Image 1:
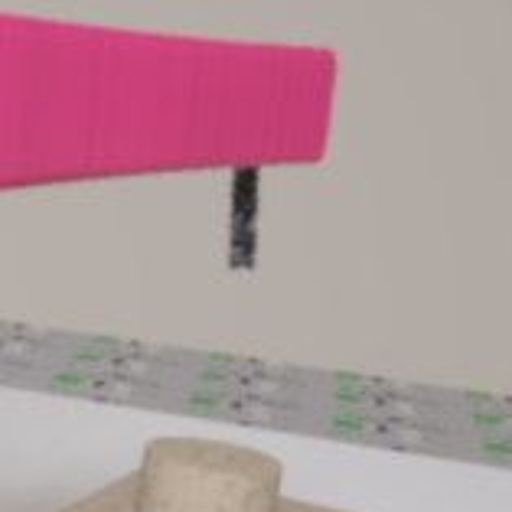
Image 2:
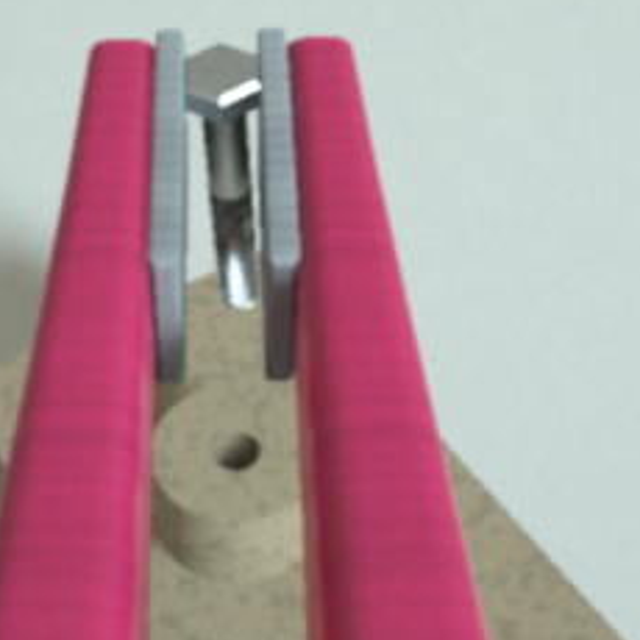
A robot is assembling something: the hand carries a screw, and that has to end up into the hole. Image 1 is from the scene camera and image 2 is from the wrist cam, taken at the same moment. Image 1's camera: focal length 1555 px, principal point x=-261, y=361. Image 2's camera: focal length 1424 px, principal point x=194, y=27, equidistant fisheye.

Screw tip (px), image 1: x=241, y=269
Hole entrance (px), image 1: x=213, y=454
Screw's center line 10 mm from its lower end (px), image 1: x=244, y=196
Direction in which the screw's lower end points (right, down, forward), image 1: [0.03, 0.98, 0.21]
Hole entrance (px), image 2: x=236, y=451
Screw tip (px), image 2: x=238, y=293
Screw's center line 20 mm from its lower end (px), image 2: x=227, y=155
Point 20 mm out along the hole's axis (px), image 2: x=235, y=334
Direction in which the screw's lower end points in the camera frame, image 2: [0.07, 0.73, 0.68]
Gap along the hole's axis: 26.6 mm
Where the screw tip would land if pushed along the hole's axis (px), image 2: x=238, y=454
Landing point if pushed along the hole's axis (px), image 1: x=212, y=455
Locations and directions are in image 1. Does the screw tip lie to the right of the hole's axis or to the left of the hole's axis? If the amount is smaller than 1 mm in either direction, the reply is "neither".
neither
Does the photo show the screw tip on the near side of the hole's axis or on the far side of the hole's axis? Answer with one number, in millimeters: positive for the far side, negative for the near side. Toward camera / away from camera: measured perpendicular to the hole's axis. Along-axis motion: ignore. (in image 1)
-0.5
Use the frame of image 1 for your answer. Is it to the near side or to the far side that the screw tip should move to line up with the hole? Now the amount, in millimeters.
0.5 mm to the far side
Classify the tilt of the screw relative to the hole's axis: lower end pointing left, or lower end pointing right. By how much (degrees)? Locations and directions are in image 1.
6.1° right
